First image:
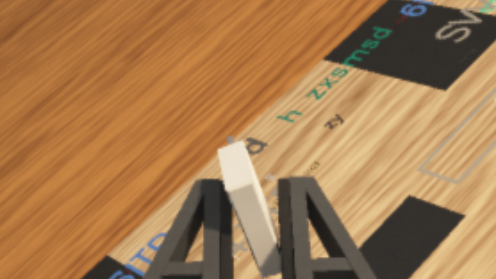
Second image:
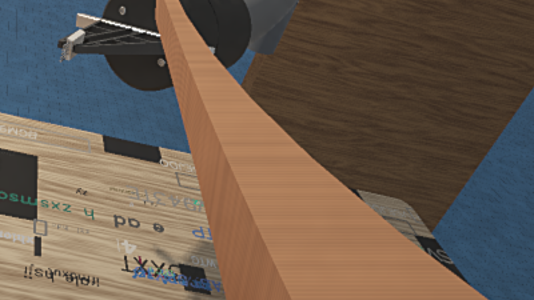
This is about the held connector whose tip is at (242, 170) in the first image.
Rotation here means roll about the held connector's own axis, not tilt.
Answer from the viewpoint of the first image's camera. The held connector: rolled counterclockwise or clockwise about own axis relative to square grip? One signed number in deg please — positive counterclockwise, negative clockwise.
+18
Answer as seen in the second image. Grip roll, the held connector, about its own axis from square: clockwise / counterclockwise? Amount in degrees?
clockwise, 18°
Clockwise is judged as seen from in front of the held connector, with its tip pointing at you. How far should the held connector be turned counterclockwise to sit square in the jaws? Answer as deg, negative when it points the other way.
+18
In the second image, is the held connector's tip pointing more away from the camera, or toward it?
toward
